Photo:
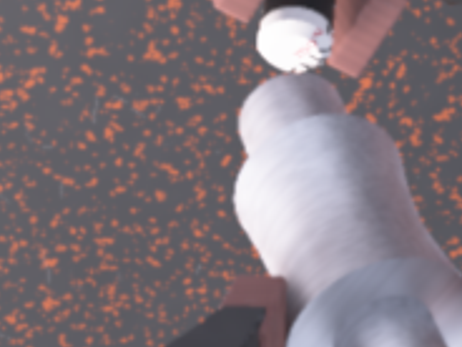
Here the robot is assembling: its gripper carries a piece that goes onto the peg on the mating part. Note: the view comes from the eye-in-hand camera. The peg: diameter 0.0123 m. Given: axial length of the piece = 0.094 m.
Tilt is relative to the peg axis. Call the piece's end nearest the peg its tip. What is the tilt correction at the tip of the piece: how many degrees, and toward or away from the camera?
17.7° toward the camera
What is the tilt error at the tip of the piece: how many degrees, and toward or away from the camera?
17.7° away from the camera
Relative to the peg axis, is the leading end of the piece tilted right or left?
Left
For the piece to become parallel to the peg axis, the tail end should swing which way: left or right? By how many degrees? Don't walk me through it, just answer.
Left, 17.9°
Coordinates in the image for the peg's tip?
(293, 54)
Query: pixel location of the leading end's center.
(290, 115)
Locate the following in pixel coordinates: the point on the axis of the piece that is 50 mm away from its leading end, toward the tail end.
(383, 334)
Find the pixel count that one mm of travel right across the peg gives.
6.0
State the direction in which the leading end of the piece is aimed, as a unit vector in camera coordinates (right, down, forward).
[-0.31, -0.49, 0.82]
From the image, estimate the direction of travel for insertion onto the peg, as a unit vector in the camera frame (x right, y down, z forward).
[0.04, -0.71, 0.70]
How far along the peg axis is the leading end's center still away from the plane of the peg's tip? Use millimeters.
11.2 mm
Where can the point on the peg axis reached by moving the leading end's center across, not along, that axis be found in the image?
(286, 106)
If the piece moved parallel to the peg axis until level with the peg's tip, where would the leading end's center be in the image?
(297, 63)
